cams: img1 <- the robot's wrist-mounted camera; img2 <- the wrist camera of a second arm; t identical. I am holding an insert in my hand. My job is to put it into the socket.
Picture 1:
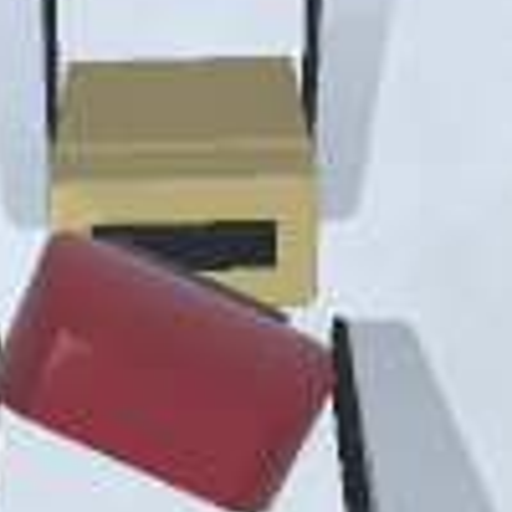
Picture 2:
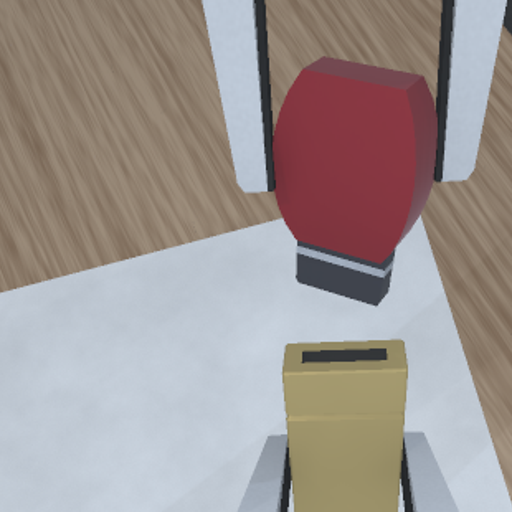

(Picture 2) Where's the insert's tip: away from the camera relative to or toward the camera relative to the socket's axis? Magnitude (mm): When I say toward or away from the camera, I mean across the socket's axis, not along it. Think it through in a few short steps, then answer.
Picture 2: leading end at (341, 288), socket at (344, 355)
Picture 1: leading end at (189, 295), socket at (182, 246)
Let g be the gap along the axis, d the offset away from picture 2's camera, and s the offset to the right in picture 2
s ≈ -0.4 mm
In picture 2 it looks 11.9 mm out along the axis: 0.87 g + 0.49 d = 11.9
In picture 1 it looks 4.1 mm out along the axis: 0.34 g + 0.94 d - 0.02 s = 4.1
Solving: g = 14.1 mm, d = -0.7 mm
Answer: 0.7 mm toward
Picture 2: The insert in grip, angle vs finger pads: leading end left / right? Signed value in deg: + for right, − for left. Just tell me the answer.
-6
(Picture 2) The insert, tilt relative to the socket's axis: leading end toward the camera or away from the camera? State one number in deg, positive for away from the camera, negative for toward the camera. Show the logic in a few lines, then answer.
If it were straight, the insert would be seen about 66° from end-on
It's seen about 60° from end-on
Its back end leans 66 - 60 = 6° toward the camera, so its leading end points away from the camera
Answer: 6
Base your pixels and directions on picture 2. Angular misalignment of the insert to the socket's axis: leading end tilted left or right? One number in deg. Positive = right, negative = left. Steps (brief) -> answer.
Leading end at (341, 288)
30 mm back along its center line: (360, 101)
If it were straight, that would be at (339, 95)
The difference has a component of 20.7 px right
At about 6.72 px/mm, that's 20.7 / 6.72 = 3.1 mm
Its back end leans asin(3.1 / 30) = 6° that way, so its leading end points left
Answer: -6
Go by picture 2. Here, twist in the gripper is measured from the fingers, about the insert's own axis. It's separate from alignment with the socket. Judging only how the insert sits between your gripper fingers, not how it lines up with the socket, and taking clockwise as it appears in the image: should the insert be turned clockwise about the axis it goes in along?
No
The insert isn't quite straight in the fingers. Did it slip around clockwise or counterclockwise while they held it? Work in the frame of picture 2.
It slipped around clockwise, 25 degrees.
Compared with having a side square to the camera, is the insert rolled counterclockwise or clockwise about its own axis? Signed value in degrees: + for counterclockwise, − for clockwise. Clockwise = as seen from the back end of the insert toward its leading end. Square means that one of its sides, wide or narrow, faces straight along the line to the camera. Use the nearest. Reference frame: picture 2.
-21
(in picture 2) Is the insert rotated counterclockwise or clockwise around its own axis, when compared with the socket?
clockwise
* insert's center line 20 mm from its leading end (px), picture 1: (165, 364)
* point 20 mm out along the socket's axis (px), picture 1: (185, 330)
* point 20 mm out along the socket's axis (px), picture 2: (343, 254)
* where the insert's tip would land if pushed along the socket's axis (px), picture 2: (342, 357)
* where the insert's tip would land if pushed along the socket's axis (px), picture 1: (187, 238)
